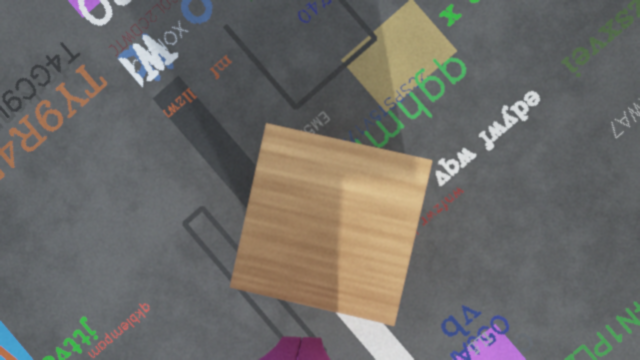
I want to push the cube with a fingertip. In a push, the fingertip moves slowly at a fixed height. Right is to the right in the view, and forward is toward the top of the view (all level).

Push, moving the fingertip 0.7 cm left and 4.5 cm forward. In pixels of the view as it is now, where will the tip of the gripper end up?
(280, 200)

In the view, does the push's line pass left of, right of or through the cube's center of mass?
Left of it

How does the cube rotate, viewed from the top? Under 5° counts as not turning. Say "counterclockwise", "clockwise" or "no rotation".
clockwise
